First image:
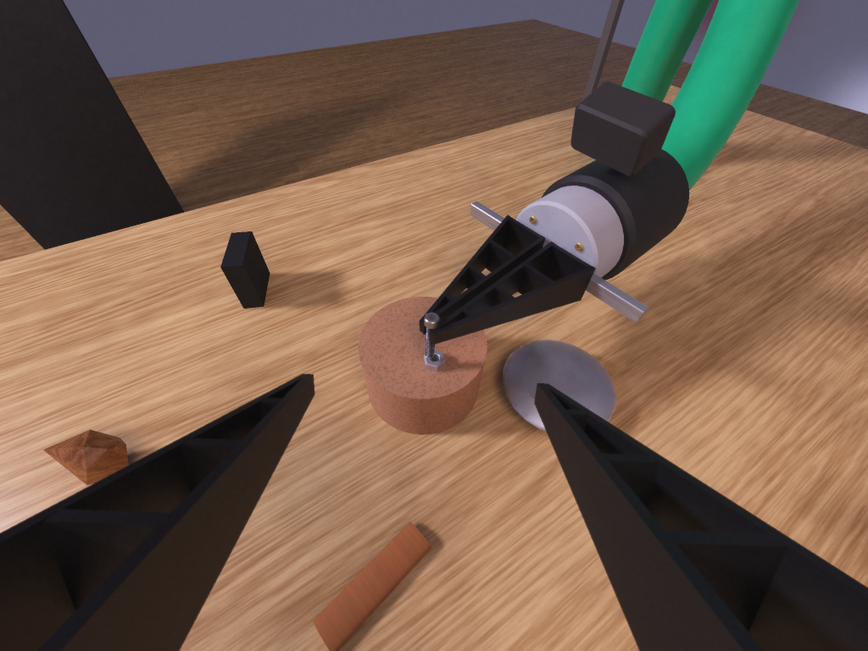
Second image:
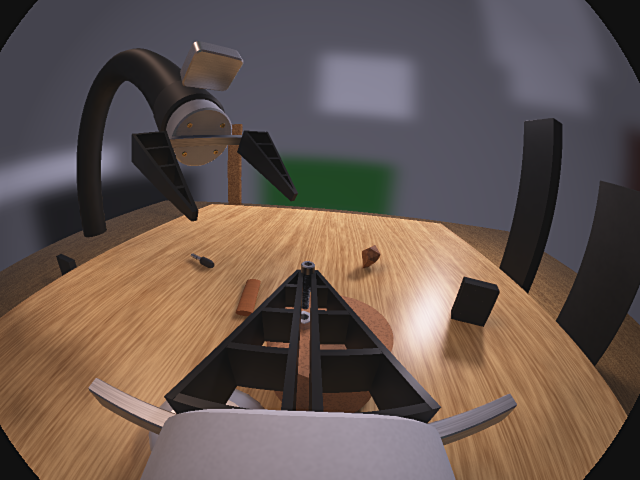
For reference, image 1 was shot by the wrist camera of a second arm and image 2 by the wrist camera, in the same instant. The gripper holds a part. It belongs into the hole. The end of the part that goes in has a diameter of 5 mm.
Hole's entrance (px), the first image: (434, 357)
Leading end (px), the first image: (429, 355)
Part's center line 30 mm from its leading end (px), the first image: (431, 318)
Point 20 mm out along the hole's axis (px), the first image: (435, 335)
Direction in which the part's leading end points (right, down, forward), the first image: [-0.04, 0.68, 0.73]
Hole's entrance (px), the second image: (304, 316)
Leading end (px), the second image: (304, 307)
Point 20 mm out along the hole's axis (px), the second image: (305, 289)
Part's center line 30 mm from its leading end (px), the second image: (308, 265)
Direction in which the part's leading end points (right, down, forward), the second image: [-0.07, 0.92, 0.39]
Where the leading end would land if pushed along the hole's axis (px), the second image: (304, 313)
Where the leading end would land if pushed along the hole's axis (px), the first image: (429, 360)
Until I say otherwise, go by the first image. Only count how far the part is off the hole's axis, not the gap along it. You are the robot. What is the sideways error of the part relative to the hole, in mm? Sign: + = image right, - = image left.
-3 mm
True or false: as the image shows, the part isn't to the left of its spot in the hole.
False
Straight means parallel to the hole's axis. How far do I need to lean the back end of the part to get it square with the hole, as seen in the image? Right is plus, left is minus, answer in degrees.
-2°
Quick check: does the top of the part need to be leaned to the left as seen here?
Yes.
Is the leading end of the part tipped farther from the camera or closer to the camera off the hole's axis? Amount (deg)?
Closer, 3 deg
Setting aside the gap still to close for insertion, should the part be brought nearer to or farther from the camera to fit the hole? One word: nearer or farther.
farther
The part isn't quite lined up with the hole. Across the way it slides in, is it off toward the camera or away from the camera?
toward
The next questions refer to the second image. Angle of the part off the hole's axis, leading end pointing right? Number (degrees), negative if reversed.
-1
